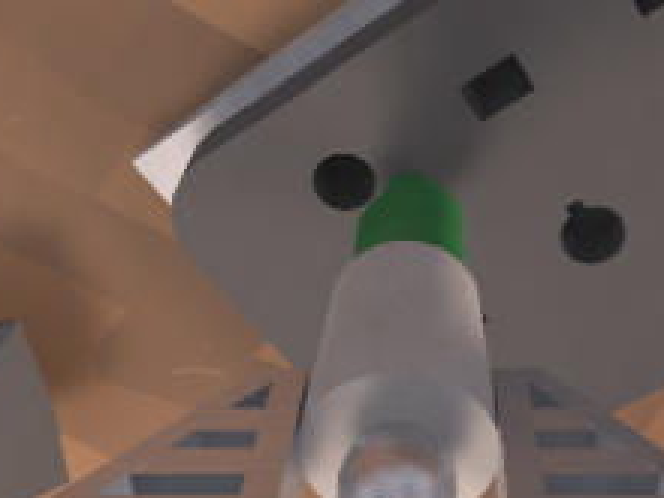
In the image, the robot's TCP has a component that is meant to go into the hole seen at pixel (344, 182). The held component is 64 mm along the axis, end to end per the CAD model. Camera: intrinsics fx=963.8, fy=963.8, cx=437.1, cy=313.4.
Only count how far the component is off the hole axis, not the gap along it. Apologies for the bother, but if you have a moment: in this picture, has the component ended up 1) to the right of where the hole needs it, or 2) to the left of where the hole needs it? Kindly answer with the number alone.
1
